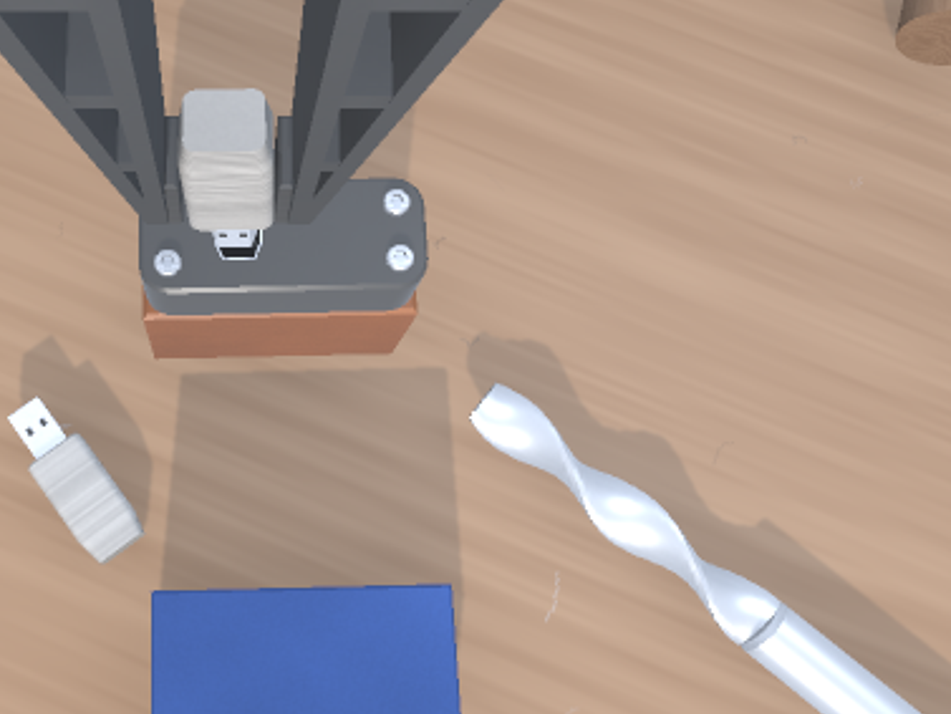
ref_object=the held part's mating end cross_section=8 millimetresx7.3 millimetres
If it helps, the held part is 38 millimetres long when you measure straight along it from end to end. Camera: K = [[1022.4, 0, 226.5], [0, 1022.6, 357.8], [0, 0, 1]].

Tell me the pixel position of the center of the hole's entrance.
(238, 238)
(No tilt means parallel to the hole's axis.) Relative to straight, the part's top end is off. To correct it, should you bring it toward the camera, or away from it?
toward
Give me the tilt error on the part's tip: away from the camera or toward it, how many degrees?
Toward the camera, 1.6°
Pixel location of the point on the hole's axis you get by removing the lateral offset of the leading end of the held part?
(239, 209)
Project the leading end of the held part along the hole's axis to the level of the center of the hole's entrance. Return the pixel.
(234, 255)
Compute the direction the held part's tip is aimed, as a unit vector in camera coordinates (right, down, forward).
[0.04, 0.26, 0.97]
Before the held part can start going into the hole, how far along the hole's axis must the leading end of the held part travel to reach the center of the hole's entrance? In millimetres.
14.8 mm
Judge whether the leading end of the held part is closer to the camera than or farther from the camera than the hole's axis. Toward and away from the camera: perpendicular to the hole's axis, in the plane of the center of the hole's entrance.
Closer
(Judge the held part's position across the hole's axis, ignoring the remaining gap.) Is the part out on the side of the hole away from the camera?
No
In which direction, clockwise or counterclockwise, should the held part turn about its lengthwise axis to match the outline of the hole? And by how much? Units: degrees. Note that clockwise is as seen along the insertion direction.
1.3 degrees counterclockwise
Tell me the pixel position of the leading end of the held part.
(234, 227)
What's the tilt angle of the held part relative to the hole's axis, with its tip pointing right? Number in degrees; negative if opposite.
2.5
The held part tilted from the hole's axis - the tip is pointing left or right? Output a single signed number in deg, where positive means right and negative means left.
2.5
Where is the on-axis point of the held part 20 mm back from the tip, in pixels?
(229, 177)
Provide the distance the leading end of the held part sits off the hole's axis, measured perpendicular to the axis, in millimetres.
3.5
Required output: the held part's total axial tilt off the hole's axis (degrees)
3.0
